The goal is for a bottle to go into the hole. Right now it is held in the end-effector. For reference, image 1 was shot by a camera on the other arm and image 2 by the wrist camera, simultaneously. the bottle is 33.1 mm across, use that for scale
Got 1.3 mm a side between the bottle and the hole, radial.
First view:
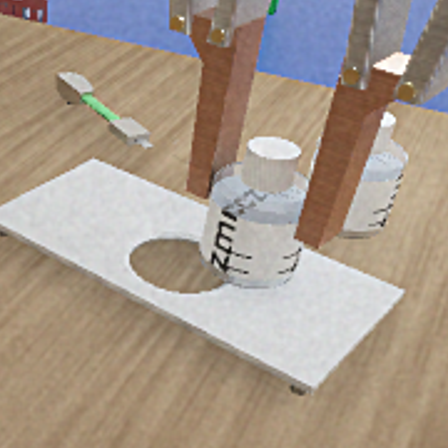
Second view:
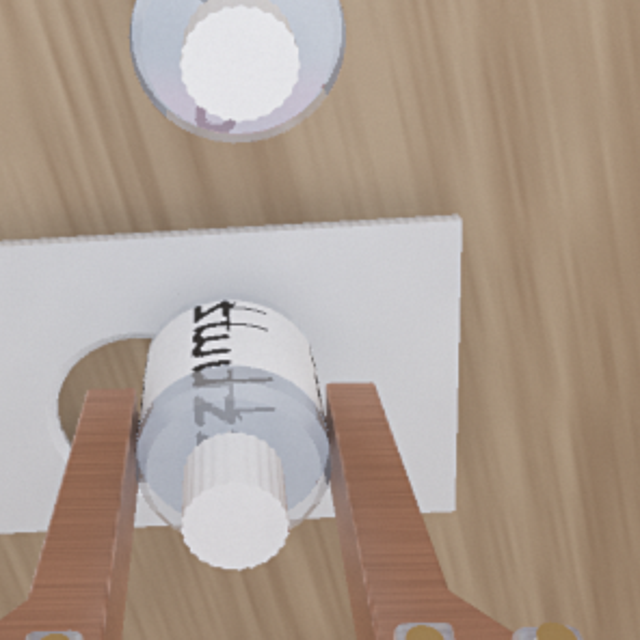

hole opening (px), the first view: (179, 260)
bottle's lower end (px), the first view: (245, 264)
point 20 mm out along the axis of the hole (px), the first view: (188, 212)
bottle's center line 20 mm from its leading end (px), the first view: (257, 215)
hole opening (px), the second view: (142, 416)
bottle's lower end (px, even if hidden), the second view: (229, 361)
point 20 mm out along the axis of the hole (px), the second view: (134, 483)
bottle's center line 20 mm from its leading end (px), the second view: (231, 424)
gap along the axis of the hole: 1.4 mm
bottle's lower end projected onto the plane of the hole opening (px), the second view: (229, 357)
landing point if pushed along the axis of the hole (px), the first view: (245, 267)
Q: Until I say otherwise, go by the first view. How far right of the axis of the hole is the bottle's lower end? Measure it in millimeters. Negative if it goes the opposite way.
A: 22.4
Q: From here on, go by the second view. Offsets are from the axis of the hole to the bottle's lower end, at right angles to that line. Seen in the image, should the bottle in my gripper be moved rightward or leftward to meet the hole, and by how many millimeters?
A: Leftward, 17.2 mm
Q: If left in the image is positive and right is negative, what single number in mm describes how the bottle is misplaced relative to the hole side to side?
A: -17.2 mm
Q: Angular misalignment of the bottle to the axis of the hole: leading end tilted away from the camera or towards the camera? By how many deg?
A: 0°
